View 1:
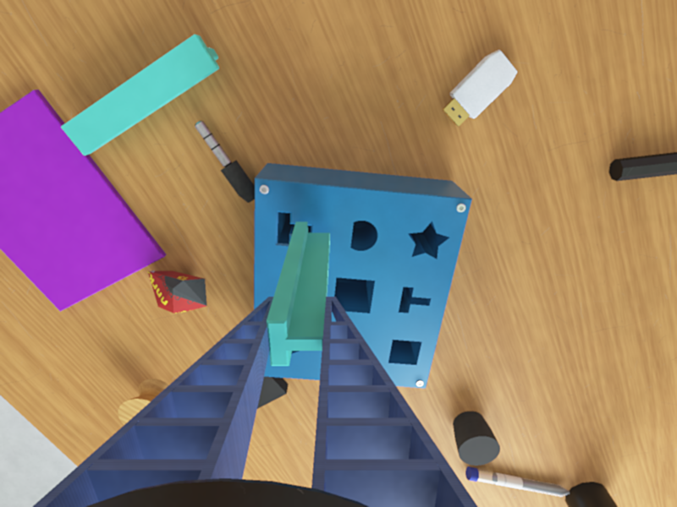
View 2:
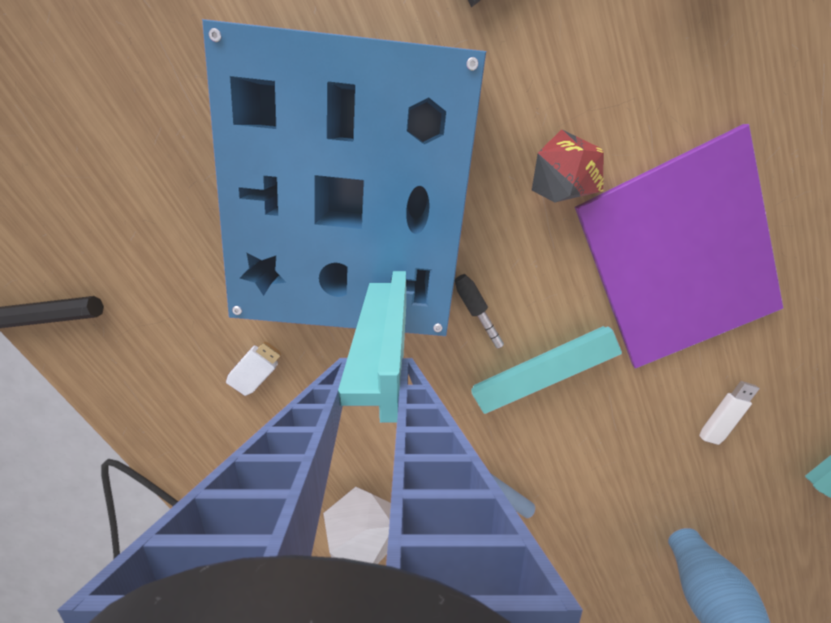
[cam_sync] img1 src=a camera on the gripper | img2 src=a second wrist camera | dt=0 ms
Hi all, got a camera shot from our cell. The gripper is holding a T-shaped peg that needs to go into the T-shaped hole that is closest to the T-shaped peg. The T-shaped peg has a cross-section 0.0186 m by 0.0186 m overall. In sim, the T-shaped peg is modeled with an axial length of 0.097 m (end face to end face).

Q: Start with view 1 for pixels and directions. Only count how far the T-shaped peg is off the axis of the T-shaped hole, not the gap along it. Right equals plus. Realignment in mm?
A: -12 mm
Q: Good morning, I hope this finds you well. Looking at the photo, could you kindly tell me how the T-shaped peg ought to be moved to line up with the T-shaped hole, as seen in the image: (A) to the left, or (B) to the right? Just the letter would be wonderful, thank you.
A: A
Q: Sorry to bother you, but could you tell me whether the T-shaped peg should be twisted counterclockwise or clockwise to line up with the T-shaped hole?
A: Clockwise
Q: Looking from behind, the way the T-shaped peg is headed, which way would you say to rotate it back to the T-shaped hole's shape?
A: Clockwise.
